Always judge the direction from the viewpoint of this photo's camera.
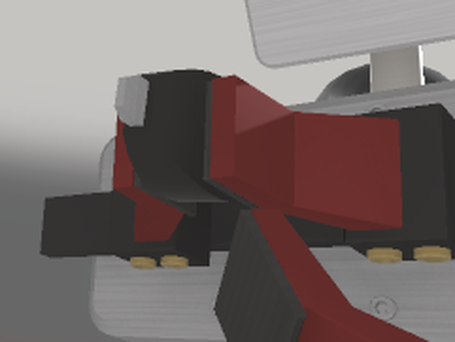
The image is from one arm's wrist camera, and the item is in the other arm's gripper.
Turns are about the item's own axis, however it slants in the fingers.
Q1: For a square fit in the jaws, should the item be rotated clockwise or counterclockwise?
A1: Counterclockwise
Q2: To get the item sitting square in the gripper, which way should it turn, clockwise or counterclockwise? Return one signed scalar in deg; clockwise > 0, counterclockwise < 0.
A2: -5
